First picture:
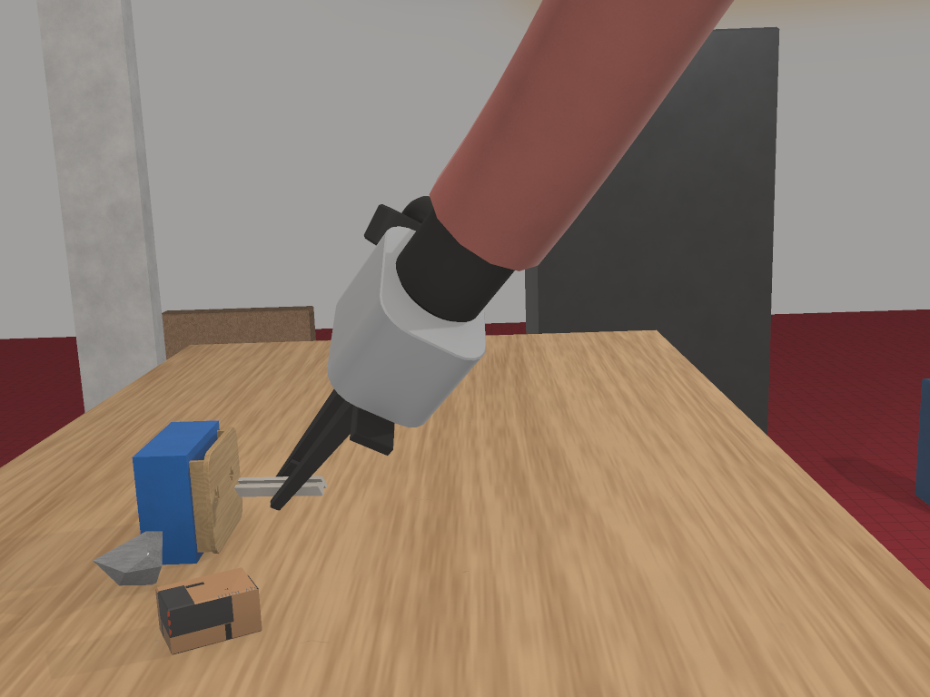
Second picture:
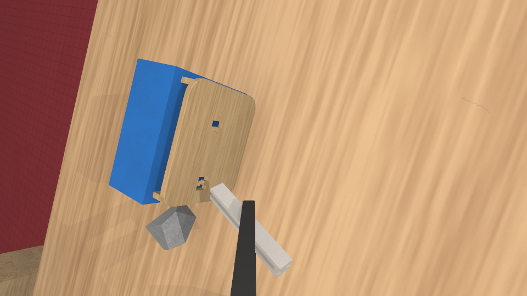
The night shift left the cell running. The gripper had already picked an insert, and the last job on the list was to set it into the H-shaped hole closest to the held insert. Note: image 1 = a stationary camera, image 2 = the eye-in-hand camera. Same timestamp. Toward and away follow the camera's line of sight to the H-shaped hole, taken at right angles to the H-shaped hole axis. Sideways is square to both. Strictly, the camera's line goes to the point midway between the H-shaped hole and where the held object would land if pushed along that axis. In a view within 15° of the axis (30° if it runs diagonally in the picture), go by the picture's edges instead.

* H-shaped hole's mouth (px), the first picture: (216, 494)
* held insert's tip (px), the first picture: (239, 487)
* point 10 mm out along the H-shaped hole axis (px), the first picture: (234, 493)
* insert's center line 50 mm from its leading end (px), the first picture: (316, 485)
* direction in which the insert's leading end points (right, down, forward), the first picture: [-0.94, 0.07, 0.34]
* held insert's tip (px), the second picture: (216, 190)
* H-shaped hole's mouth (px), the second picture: (202, 183)
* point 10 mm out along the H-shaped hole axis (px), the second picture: (215, 189)
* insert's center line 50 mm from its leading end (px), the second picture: (278, 262)
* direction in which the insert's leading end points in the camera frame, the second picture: [-0.64, -0.57, 0.51]
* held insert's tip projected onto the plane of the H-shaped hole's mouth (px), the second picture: (198, 182)
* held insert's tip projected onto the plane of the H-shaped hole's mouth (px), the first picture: (216, 488)
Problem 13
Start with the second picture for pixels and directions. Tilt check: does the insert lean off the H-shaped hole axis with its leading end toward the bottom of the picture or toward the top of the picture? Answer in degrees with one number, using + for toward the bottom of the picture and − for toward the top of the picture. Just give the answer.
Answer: -20
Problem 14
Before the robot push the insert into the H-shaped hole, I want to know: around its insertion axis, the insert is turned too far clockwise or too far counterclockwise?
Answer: Too far counterclockwise
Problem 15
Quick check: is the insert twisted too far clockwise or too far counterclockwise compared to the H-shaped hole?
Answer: counterclockwise
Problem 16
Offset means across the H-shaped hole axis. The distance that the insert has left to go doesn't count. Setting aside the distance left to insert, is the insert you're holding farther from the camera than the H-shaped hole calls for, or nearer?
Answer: Nearer
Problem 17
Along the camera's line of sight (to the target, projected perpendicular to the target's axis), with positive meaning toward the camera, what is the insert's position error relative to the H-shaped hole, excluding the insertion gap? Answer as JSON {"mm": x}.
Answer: {"mm": 3.5}
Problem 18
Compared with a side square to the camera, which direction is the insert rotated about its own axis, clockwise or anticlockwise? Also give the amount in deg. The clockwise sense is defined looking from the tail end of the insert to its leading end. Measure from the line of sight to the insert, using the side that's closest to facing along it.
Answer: Can't tell exactly from this view: probably between 37 degrees clockwise and 9 degrees clockwise. A closer look or another angle would help.
